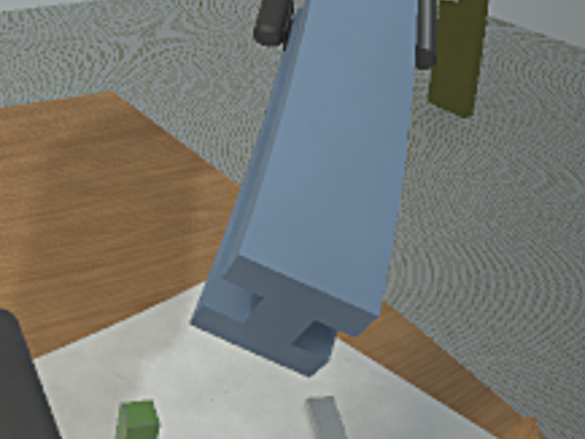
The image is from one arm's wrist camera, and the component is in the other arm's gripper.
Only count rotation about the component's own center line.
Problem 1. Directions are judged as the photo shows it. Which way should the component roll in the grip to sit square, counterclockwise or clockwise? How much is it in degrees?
counterclockwise, 17°
